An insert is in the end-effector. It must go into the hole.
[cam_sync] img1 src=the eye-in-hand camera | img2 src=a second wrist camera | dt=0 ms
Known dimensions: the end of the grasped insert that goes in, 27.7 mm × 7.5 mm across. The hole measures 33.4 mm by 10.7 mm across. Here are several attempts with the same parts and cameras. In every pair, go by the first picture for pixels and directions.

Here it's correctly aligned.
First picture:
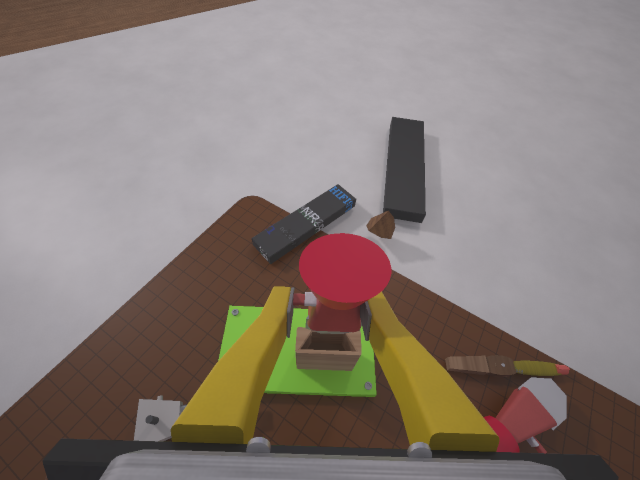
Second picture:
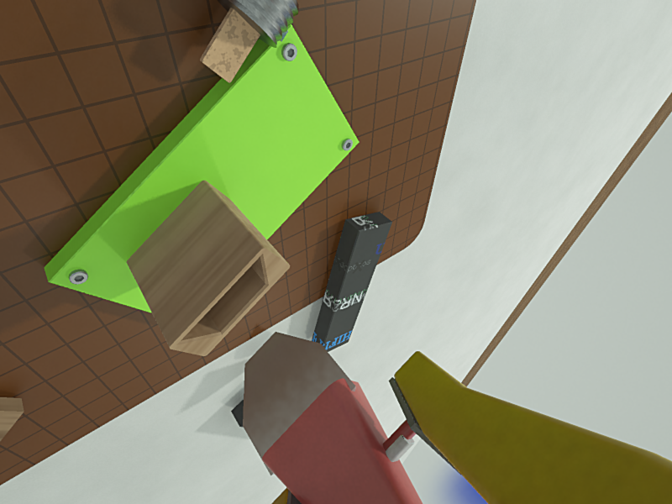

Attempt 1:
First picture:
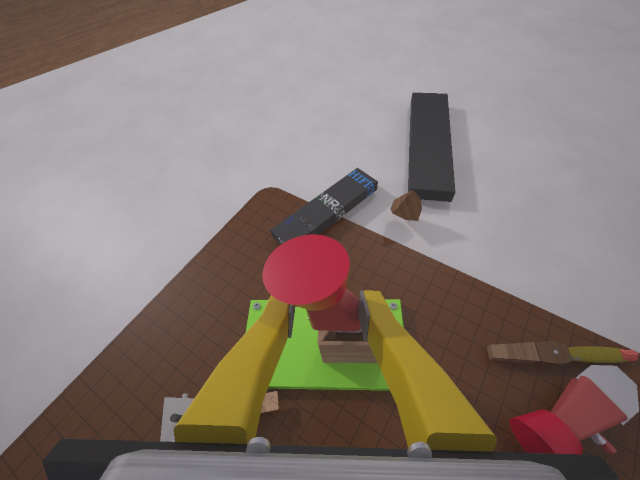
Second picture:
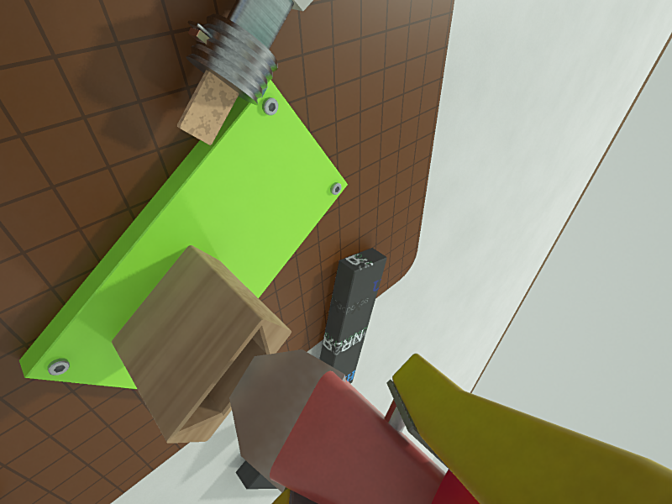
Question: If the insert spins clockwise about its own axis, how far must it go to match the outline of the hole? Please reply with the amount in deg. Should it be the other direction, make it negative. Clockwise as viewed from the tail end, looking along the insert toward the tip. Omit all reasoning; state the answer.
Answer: -6
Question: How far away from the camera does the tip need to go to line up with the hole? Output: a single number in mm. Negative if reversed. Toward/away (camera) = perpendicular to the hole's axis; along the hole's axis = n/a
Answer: 0
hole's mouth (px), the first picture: (353, 331)
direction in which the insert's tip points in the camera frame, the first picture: [0.28, 0.54, 0.79]

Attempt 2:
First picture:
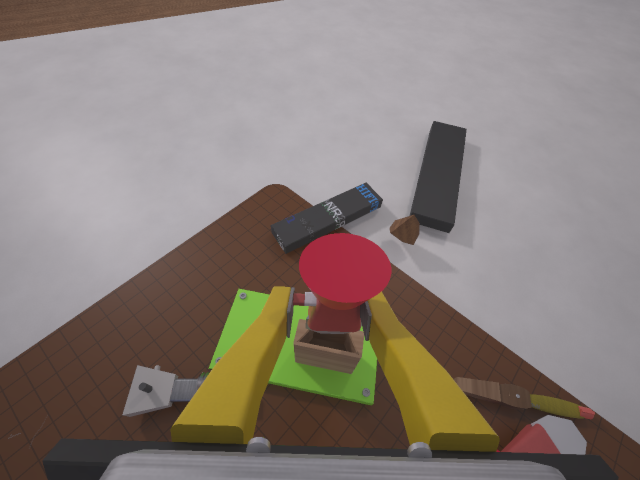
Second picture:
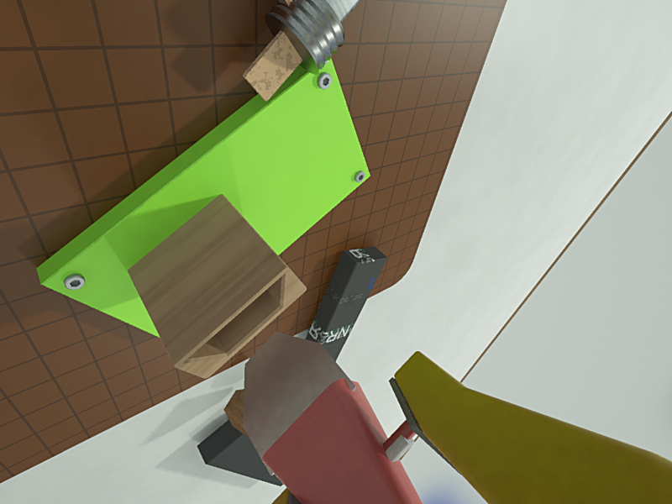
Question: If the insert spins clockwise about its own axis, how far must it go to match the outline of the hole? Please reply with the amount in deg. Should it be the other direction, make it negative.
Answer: 9
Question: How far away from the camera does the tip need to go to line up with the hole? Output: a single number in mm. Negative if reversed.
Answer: -1
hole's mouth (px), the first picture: (329, 337)
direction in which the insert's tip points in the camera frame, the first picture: [-0.05, 0.57, 0.82]
